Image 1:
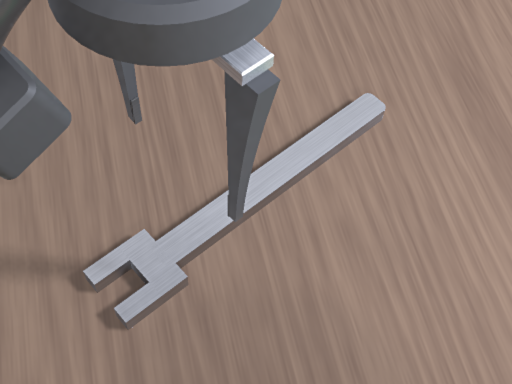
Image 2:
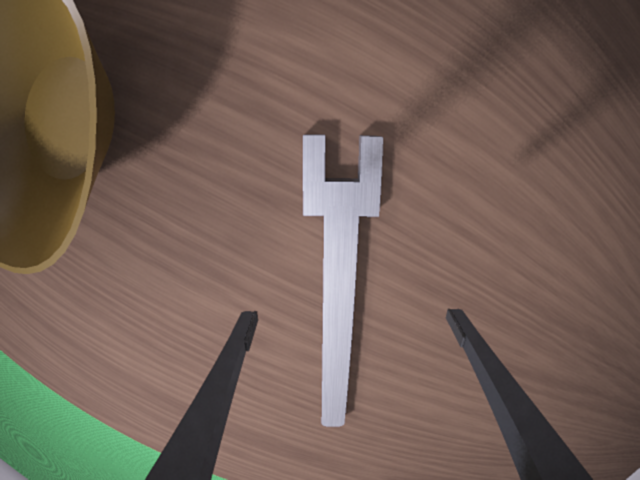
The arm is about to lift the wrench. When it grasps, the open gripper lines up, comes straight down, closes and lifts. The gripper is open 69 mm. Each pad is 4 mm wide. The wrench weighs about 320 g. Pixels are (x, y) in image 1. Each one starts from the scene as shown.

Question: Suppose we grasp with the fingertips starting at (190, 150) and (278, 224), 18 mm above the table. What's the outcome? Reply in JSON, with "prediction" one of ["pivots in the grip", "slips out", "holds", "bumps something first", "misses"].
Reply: {"prediction": "misses"}

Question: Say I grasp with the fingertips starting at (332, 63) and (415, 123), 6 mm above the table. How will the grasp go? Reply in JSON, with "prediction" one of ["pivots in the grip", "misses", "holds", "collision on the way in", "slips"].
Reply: {"prediction": "misses"}

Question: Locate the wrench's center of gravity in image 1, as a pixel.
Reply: (241, 201)

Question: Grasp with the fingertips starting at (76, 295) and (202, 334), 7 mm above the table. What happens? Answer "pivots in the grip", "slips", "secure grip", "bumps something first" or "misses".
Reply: pivots in the grip

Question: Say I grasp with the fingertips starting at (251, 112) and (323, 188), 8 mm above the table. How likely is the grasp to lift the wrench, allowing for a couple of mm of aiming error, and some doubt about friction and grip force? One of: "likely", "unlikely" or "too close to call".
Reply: too close to call
